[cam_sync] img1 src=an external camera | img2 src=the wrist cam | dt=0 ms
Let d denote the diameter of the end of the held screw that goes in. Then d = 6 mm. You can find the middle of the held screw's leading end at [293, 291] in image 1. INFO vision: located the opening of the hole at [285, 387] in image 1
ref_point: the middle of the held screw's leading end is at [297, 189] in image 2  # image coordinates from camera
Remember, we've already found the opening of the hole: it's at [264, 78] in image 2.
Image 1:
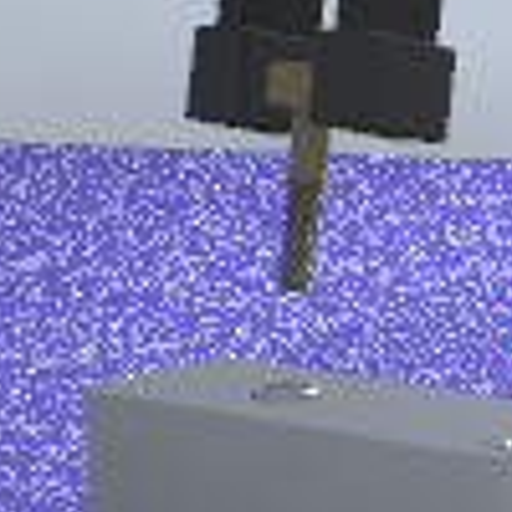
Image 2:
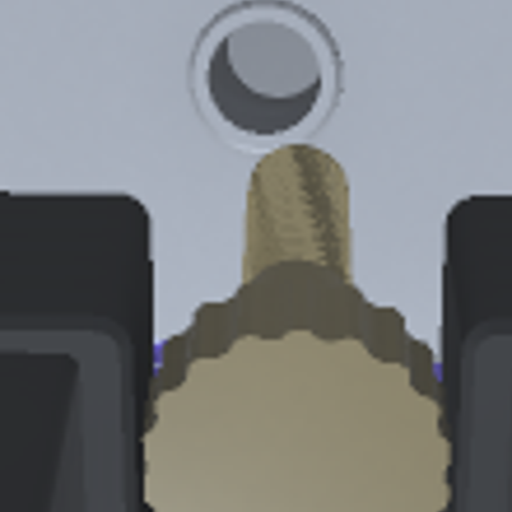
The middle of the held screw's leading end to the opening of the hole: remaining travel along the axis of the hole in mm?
13.3 mm
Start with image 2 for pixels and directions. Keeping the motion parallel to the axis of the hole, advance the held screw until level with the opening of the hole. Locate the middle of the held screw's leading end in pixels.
[305, 155]
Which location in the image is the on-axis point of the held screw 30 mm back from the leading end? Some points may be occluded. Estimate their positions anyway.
[296, 436]
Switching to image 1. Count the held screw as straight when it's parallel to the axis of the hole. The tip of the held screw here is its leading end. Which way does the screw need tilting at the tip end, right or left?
Right
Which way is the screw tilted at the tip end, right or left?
Left
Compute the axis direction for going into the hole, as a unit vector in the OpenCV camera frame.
[0.00, 1.00, 0.07]
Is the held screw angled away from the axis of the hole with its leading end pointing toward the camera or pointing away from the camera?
Toward
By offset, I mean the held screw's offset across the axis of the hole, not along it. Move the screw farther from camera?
No
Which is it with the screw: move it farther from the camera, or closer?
Move it closer to the camera, 5.4 mm.
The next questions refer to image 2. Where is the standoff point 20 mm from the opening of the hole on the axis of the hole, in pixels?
[245, 120]
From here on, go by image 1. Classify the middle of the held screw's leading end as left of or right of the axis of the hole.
Right
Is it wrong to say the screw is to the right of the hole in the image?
No
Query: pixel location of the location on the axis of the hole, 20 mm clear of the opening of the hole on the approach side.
[283, 252]
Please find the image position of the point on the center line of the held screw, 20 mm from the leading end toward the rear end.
[308, 157]
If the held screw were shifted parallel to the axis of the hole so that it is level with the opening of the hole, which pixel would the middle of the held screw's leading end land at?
[294, 380]
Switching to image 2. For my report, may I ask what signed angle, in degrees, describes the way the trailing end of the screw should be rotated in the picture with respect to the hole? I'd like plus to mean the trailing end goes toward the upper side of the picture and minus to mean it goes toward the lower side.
+13°
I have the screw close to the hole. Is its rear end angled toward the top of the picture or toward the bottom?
Bottom
